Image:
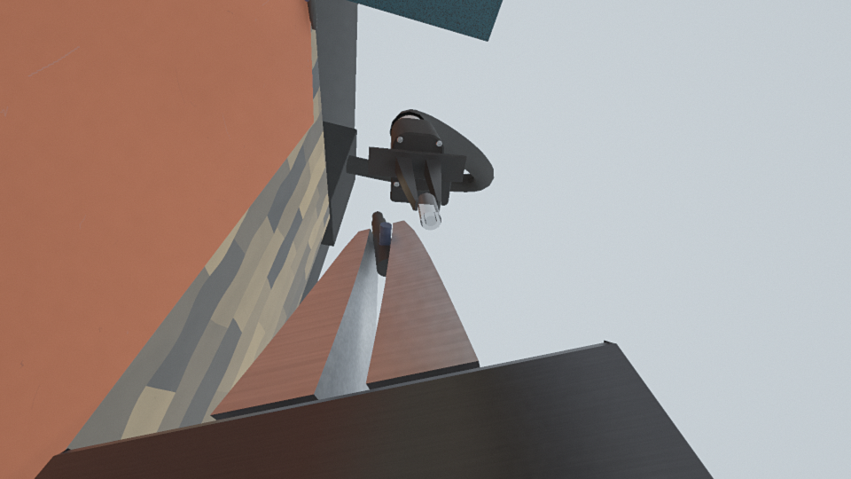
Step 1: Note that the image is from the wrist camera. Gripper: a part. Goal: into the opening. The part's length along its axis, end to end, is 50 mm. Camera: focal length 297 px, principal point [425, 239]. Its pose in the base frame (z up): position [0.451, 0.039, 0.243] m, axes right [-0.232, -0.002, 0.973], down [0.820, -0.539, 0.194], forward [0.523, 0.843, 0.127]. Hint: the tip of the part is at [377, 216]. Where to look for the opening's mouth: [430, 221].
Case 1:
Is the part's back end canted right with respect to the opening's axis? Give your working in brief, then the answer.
Tip at [377, 216]
30 mm back along its center line: [383, 243]
If it were straight, that would be at [375, 245]
The difference has a component of 7.5 px right
At about 2.05 px/mm, that's 7.5 / 2.05 = 3.7 mm
Its back end leans asin(3.7 / 30) = 7° that way, so its tip points left
So: yes
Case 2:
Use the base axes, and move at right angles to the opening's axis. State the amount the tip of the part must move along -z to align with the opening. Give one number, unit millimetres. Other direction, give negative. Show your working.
Move right ≈ 31.1 mm, along [-0.28, 0.10, 0.96]
Move to the far side ≈ 8.5 mm, along [0.96, 0.01, 0.28]
z: 31.1 × 0.96 + 8.5 × 0.28 = 32.2 mm
So: -32.2
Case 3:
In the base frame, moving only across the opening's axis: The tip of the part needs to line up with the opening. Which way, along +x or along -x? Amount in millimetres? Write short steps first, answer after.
Move right ≈ 31.1 mm, along [-0.28, 0.10, 0.96]
Move to the far side ≈ 8.5 mm, along [0.96, 0.01, 0.28]
x: 31.1 × -0.28 + 8.5 × 0.96 = -0.5 mm
So: 0.5 mm -x
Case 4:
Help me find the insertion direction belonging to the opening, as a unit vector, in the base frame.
[0.01, 0.99, -0.10]
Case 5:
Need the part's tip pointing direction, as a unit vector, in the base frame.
[0.06, 0.97, -0.22]
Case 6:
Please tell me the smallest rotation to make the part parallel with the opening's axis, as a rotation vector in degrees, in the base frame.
[7, 0, 2]
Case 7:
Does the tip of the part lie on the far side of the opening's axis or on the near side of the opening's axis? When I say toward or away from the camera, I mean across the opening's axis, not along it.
near side
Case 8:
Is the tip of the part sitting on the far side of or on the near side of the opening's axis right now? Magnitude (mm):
8.5 mm to the near side
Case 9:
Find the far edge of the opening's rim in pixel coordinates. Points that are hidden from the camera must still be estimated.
[431, 226]
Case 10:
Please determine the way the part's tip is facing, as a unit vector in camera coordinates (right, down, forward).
[-0.23, -0.52, 0.82]
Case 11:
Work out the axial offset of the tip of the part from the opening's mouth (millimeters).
3.3
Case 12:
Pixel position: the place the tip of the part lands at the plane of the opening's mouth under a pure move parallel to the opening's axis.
[377, 213]
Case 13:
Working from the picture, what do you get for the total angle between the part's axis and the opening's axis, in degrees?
7
